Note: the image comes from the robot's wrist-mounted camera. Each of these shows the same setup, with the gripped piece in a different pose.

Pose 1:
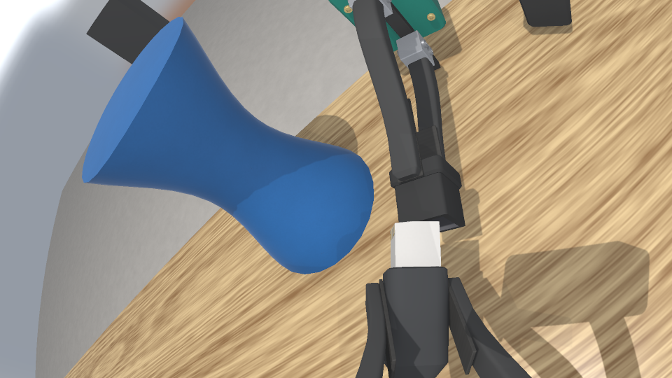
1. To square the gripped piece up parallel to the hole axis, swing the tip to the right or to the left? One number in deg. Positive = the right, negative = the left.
-5

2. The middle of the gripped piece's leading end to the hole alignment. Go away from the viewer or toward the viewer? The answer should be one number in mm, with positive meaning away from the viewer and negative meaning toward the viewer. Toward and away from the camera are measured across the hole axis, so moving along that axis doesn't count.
15.4

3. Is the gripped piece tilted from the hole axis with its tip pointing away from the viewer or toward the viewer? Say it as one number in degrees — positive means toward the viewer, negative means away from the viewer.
2

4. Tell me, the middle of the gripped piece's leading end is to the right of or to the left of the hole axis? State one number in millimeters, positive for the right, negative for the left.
-7.7

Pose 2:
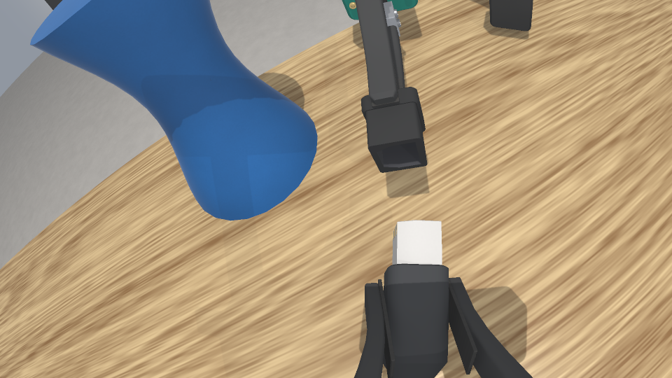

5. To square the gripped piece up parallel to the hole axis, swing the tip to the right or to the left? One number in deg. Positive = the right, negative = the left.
-5

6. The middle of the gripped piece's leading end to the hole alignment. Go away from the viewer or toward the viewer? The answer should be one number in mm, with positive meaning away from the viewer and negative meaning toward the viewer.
0.5

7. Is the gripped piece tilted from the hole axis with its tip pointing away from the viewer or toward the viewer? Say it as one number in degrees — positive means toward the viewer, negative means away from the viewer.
0

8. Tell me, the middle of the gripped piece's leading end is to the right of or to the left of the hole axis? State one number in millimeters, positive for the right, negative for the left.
3.4

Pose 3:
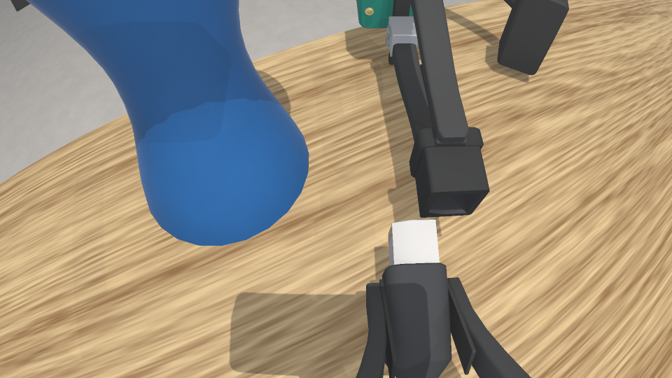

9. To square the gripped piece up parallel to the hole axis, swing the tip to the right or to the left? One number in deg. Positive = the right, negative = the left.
-1

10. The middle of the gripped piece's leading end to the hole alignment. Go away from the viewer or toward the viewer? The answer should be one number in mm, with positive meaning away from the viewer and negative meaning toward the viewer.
-6.1

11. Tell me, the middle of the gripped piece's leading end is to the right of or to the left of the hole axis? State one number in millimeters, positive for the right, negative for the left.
-16.3

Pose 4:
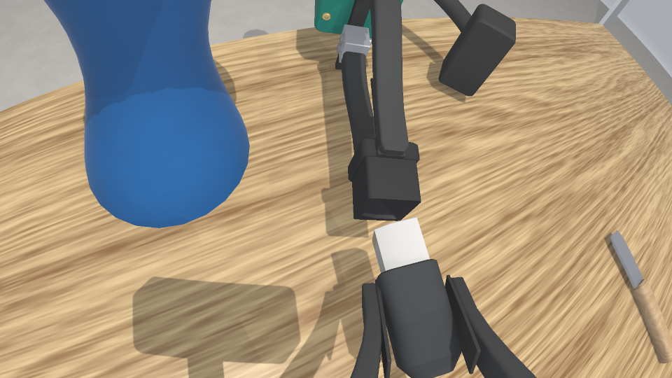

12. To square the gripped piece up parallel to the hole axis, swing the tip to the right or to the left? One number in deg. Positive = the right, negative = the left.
12

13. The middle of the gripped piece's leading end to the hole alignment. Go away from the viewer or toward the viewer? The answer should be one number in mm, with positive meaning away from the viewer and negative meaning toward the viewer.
5.2

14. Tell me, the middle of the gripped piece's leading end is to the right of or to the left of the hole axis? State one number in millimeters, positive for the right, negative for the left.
2.0

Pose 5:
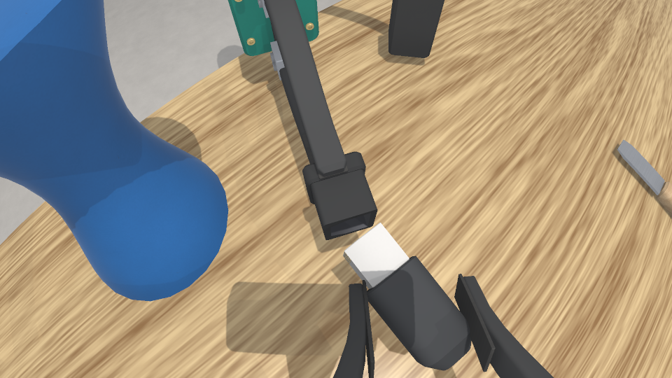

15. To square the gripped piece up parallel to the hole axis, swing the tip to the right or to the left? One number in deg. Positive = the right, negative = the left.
20

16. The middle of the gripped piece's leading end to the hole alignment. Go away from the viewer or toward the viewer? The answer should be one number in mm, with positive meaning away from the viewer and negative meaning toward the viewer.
11.1

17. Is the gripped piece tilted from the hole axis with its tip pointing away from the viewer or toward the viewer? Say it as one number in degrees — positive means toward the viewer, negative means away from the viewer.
7

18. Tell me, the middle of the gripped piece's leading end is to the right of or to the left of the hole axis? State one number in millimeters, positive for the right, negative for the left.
1.8

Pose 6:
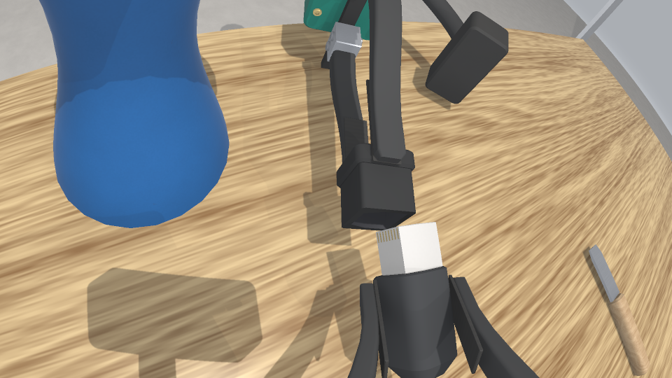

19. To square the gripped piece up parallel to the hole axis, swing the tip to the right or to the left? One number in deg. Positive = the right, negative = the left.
5

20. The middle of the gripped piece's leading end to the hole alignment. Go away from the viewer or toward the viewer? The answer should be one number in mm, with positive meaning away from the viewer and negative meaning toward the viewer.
3.5

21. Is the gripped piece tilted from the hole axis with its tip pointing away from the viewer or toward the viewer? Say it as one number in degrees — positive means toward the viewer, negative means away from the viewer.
13

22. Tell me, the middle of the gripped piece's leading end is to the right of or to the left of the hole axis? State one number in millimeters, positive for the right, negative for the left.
8.9

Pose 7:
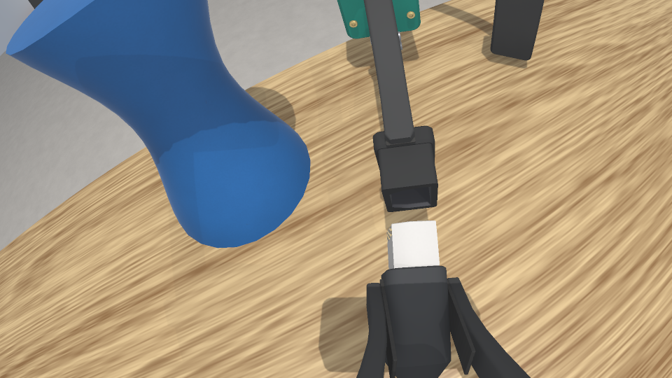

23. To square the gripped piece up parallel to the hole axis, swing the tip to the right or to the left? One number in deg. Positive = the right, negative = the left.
-1

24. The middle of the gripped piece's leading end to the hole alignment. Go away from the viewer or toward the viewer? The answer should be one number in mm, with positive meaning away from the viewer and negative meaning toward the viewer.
4.4

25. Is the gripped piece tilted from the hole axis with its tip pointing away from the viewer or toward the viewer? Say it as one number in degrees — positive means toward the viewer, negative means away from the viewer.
5

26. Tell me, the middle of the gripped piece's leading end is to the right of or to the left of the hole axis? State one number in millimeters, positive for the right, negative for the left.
-1.7

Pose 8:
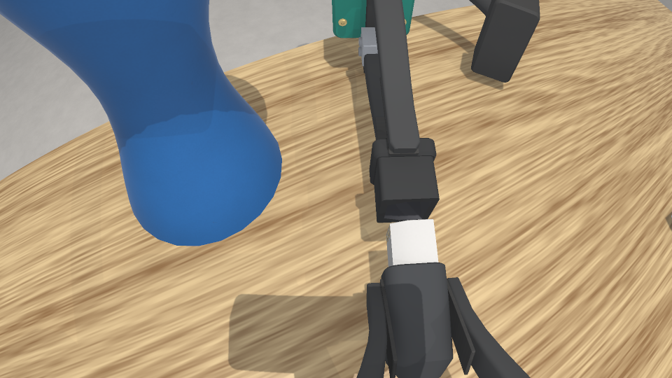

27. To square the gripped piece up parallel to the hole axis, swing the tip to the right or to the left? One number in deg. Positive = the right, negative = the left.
0

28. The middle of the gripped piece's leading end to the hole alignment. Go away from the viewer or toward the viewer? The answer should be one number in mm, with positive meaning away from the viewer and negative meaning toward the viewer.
0.0

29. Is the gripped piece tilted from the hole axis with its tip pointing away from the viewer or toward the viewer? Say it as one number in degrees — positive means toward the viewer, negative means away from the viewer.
0

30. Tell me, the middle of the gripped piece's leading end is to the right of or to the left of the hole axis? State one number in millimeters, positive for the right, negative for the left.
0.0
